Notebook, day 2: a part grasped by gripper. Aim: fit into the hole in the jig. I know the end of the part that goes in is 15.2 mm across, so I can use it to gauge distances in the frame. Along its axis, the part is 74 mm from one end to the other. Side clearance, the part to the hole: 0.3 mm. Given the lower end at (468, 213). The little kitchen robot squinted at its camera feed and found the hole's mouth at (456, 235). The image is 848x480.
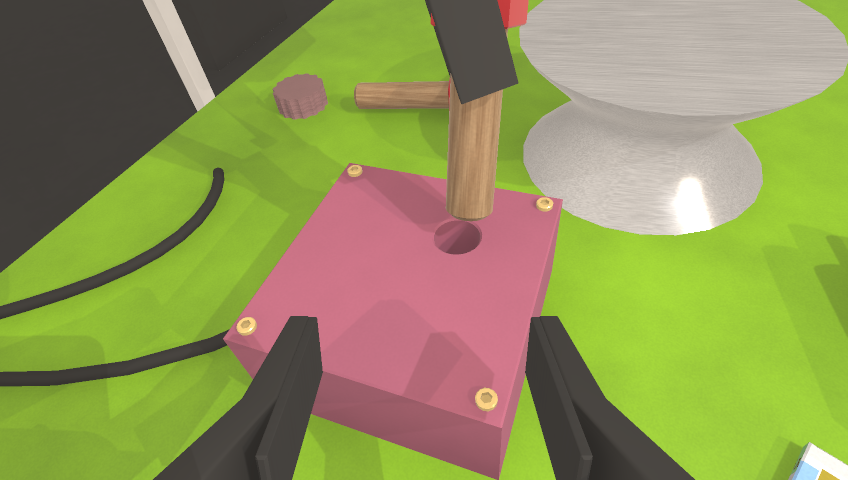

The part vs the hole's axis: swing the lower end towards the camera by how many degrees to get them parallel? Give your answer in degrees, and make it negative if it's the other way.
-21

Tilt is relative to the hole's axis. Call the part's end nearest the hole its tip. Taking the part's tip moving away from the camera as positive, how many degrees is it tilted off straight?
-21°

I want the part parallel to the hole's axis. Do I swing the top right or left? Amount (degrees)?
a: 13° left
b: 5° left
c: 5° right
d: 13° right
b

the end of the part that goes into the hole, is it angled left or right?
left

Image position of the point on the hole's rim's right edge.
(480, 234)

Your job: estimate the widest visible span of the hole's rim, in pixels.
46 px

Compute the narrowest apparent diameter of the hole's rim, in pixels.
34 px

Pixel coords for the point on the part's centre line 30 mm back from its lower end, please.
(474, 121)

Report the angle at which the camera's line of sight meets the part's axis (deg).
66°

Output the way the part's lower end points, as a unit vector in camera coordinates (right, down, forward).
[-0.01, 0.89, 0.45]

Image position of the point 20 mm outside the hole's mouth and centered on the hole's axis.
(454, 191)

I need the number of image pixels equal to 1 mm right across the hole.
3.0

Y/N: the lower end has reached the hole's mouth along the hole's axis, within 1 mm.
no

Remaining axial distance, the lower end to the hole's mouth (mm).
10 mm

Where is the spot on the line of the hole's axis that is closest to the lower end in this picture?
(455, 214)

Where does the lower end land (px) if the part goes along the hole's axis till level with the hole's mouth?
(469, 234)

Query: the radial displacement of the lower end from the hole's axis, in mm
4 mm
